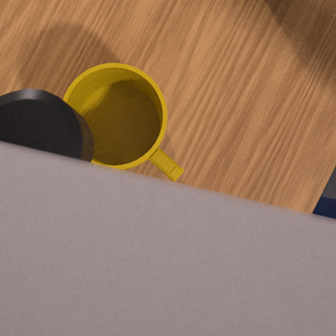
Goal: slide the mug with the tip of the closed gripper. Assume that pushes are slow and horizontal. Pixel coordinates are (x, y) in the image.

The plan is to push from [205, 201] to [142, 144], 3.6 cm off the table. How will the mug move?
It slides along with almost no turn.
